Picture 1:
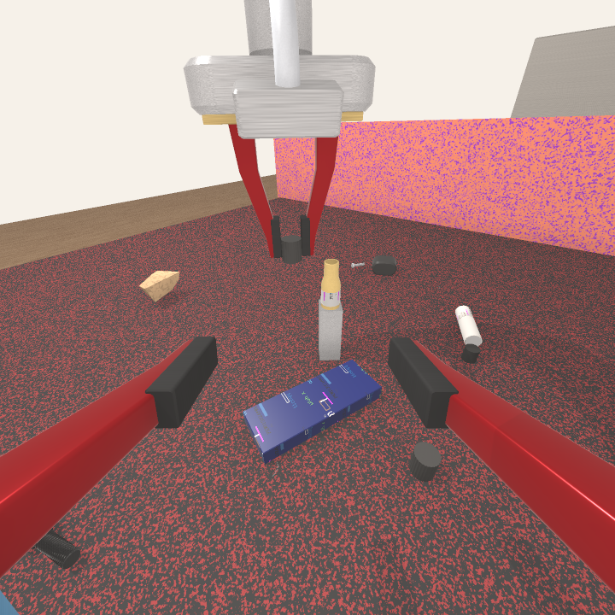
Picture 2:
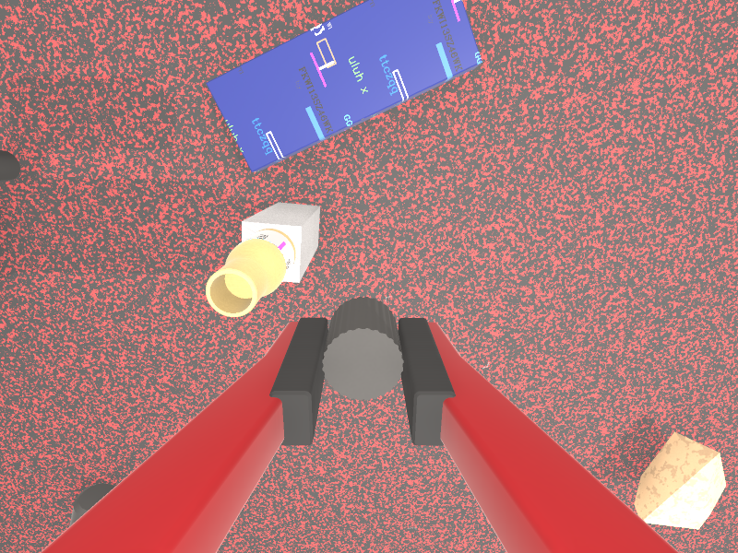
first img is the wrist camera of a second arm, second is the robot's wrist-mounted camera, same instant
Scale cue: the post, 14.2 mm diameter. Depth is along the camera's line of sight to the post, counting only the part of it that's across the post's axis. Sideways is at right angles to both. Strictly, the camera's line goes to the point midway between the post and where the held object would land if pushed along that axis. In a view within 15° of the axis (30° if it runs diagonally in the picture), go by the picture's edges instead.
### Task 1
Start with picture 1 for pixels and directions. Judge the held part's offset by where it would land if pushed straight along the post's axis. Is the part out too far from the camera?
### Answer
Yes
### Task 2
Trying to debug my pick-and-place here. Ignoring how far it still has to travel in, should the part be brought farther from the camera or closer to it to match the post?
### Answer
Closer
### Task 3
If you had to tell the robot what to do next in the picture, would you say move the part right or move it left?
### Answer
I'd say move it right.
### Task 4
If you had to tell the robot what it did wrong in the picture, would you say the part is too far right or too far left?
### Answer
I'd say it's too far left.
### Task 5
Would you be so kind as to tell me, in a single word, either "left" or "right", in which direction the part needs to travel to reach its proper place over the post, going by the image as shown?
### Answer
right
